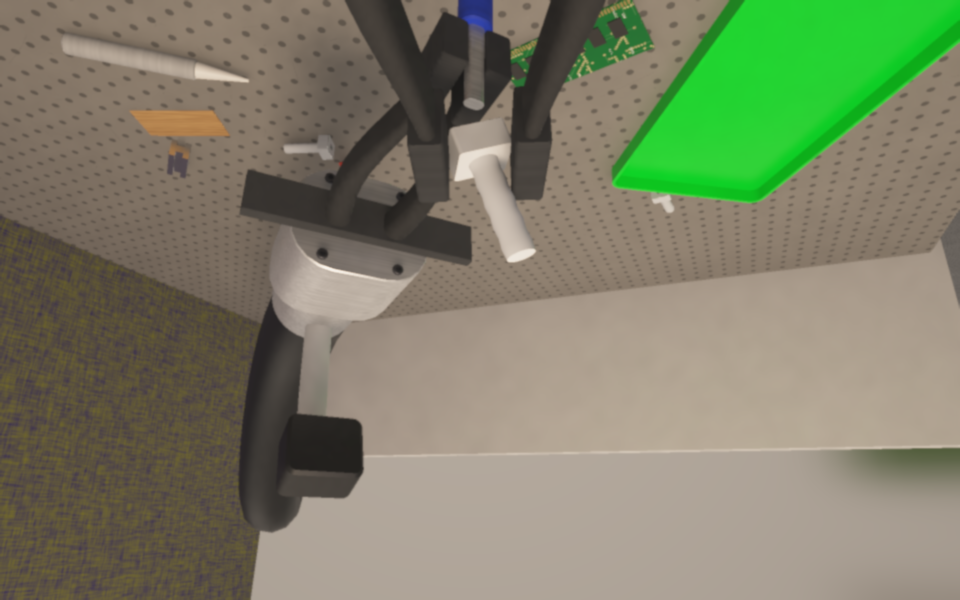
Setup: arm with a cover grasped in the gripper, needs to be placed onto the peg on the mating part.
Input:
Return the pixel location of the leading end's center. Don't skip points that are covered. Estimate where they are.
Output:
[473, 137]
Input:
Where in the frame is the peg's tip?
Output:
[473, 104]
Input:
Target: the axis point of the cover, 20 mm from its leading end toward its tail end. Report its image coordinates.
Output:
[497, 197]
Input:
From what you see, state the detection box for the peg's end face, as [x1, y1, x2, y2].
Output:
[463, 98, 483, 109]
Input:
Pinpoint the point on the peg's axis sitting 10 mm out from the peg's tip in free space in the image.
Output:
[473, 132]
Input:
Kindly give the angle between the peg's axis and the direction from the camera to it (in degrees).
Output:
50
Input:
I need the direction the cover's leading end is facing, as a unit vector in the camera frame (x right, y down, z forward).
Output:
[-0.33, -0.90, 0.29]
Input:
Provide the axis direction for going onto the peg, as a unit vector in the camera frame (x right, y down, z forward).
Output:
[0.02, -0.93, 0.36]
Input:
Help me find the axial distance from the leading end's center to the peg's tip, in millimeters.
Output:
11.4
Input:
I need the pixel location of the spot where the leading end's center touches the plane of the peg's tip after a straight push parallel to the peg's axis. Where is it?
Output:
[473, 104]
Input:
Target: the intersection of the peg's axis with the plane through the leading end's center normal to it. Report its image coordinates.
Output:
[473, 137]
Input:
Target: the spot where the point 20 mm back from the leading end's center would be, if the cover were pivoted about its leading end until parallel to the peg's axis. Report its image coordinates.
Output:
[472, 199]
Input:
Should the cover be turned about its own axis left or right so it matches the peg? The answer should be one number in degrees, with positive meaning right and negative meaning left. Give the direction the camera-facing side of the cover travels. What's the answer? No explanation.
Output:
19
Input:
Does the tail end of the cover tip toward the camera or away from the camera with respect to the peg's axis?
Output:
away
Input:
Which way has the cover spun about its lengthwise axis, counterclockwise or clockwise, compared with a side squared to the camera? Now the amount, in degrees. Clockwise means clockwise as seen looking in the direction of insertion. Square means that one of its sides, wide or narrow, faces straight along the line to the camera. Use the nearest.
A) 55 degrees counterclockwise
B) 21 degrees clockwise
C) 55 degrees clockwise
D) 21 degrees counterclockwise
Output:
B
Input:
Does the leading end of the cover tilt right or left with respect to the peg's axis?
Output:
left
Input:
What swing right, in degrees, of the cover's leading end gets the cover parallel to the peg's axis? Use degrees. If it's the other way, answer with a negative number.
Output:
20
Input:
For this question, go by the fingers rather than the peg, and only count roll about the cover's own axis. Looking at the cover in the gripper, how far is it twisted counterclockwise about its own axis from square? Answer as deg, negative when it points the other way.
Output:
-10
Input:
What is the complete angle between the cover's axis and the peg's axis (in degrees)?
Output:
21
